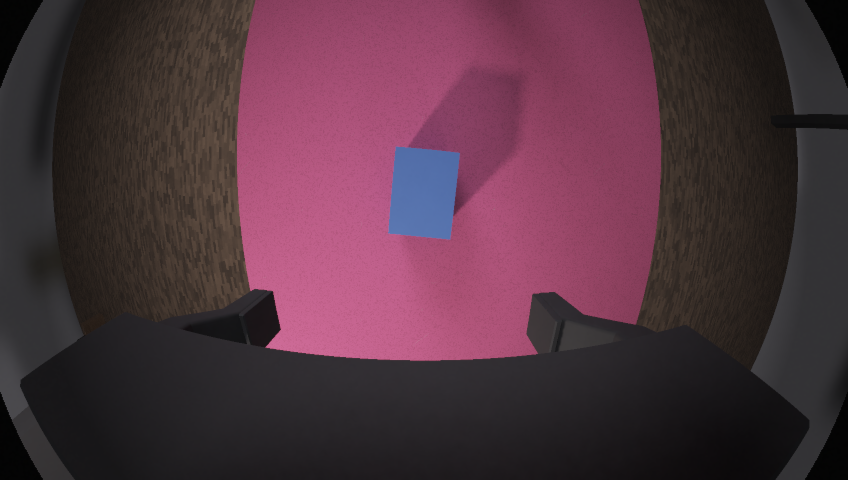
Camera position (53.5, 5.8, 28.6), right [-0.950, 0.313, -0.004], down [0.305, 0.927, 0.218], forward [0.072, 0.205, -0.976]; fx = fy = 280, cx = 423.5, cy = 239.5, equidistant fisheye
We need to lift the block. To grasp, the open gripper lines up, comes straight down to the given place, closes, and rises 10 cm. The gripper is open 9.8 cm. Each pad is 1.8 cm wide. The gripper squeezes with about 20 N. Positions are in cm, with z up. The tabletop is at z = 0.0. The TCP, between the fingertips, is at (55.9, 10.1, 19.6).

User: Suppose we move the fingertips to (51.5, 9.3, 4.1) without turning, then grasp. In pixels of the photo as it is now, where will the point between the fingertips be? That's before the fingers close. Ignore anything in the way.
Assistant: (458, 209)

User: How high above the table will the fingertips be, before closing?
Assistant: 4.1 cm

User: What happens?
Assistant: A finger hits the block on the way in.

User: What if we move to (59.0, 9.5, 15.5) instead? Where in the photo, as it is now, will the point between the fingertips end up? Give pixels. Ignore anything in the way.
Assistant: (345, 283)

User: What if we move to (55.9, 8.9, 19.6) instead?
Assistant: (385, 287)
